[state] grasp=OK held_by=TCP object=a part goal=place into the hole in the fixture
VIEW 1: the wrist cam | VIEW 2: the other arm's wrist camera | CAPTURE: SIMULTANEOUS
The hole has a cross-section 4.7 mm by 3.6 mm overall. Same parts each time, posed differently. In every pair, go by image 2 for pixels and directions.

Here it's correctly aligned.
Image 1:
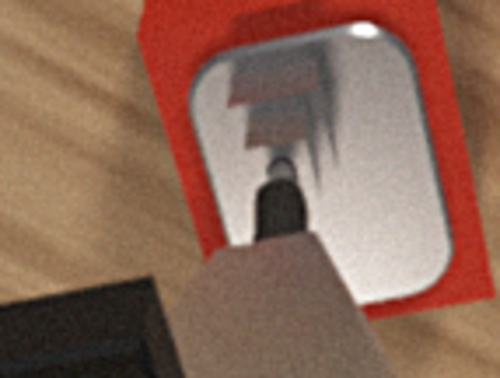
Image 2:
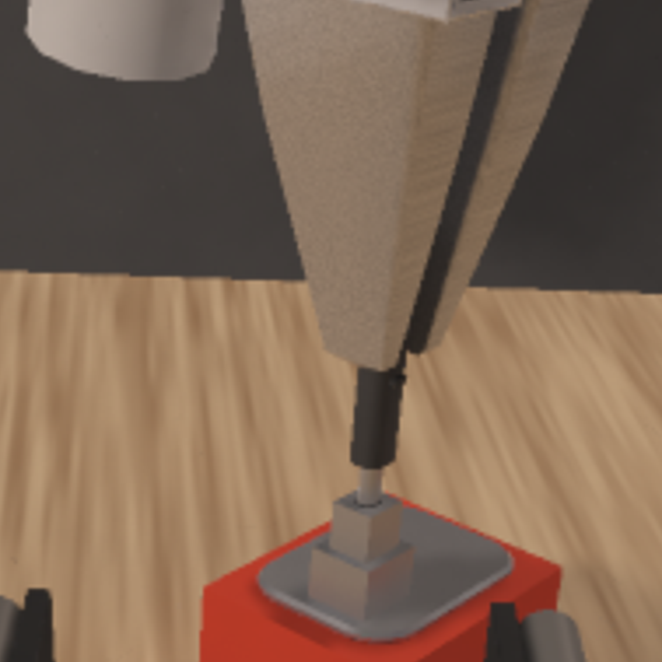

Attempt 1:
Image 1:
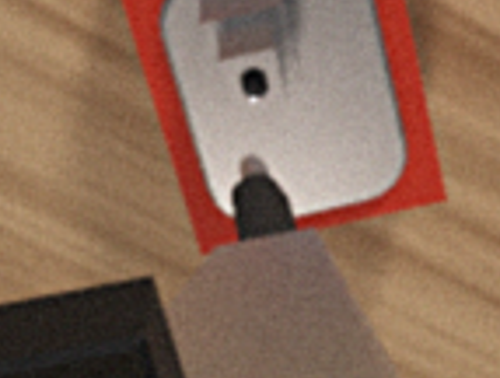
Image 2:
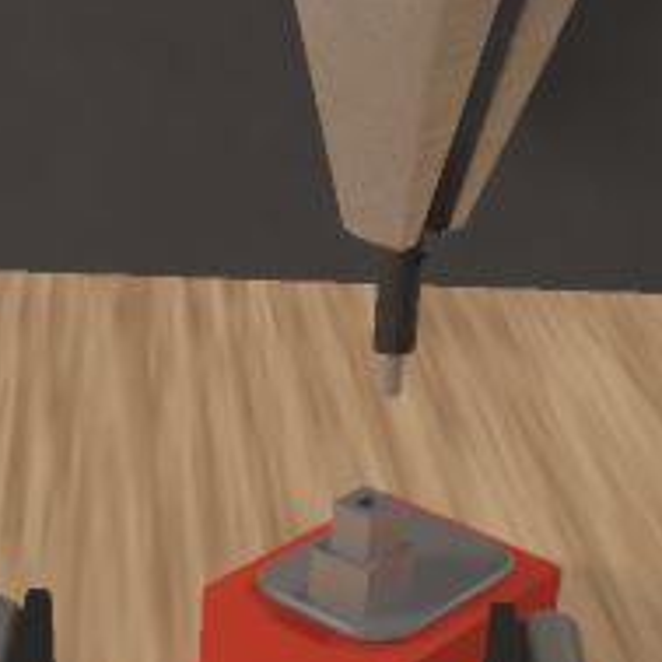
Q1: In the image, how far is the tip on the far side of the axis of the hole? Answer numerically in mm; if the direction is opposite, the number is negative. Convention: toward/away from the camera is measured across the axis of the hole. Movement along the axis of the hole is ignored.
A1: 0.5

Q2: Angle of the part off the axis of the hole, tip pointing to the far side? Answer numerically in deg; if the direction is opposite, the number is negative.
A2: -3

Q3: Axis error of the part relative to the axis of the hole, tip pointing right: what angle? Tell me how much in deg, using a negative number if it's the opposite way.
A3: 2
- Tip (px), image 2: (391, 392)
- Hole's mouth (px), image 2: (368, 501)

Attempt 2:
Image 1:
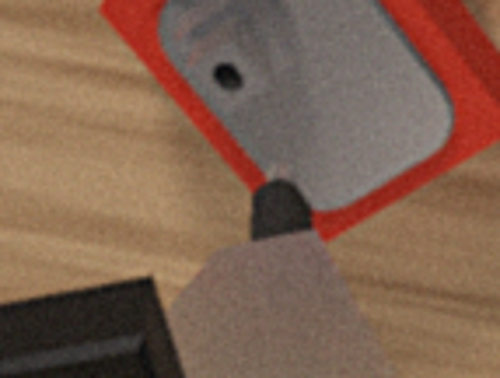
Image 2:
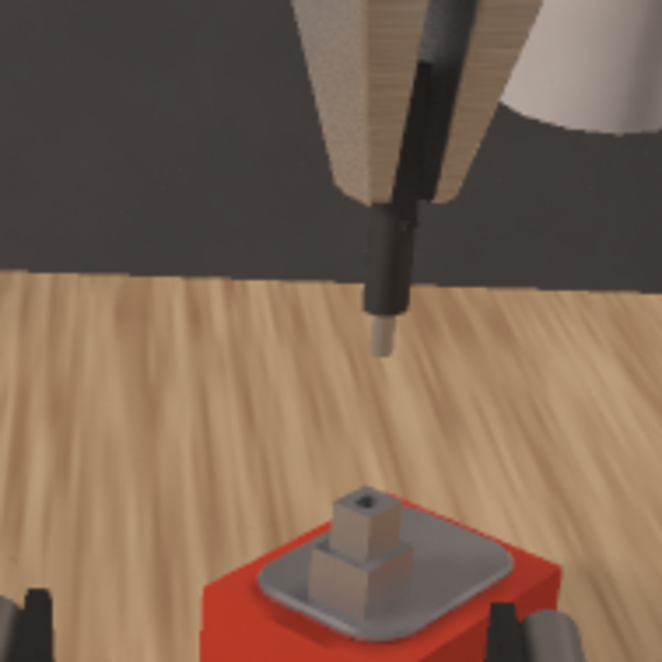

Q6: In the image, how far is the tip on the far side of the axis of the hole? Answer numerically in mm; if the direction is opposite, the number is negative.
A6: 9.6

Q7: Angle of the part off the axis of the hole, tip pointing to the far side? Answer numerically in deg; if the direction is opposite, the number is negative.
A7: -4

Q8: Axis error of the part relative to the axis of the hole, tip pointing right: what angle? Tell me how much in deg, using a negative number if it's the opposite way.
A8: 0
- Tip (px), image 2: (380, 354)
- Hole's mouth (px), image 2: (368, 501)
